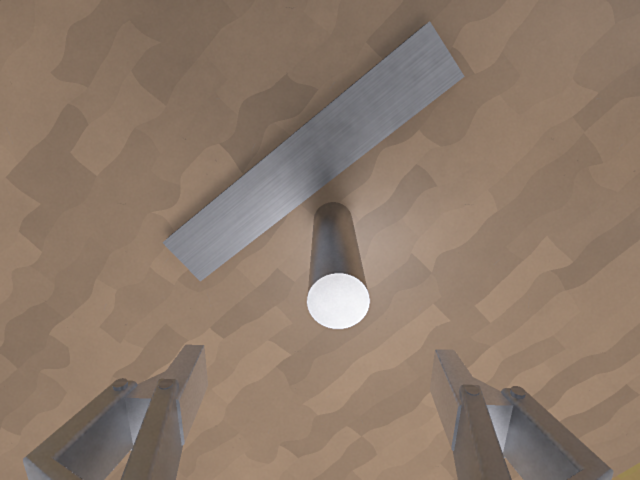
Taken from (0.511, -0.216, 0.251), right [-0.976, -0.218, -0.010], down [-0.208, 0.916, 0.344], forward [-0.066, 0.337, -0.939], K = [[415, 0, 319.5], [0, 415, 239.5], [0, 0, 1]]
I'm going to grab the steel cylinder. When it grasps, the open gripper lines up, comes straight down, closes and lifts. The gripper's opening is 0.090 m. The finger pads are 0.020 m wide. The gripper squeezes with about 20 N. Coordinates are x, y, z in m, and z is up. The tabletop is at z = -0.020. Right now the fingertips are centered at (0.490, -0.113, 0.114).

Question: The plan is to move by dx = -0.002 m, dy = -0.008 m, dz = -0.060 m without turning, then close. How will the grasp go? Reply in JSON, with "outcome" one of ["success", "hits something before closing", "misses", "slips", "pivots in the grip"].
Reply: {"outcome": "success"}

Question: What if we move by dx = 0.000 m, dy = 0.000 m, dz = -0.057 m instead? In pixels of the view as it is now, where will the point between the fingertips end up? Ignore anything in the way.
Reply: (320, 300)

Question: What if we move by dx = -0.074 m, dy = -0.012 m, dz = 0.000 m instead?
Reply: (505, 378)

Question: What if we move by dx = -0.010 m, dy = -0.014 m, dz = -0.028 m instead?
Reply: (347, 308)

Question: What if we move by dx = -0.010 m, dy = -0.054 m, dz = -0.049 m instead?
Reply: (366, 212)
